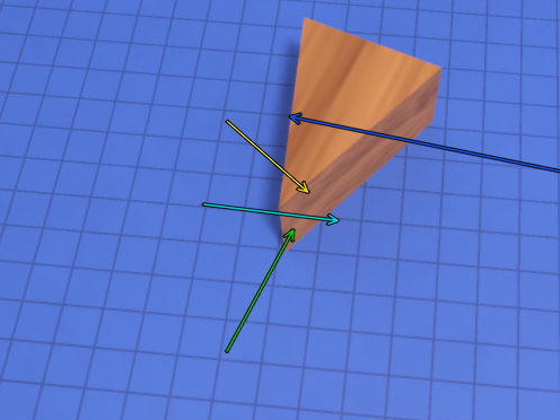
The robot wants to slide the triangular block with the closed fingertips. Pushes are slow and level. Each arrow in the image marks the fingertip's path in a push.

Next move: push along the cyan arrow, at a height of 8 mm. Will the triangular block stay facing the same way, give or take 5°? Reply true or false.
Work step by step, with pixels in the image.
The push goes from (203, 204) to (337, 220).
In the image, it goes mostly right.
The center of mass is at (342, 121). Projected to the push's height, it's at (342, 130).
The push's line passes below the center of mass.
Pushing right, below the center of mass, turns it counterclockwise.
Answer: false
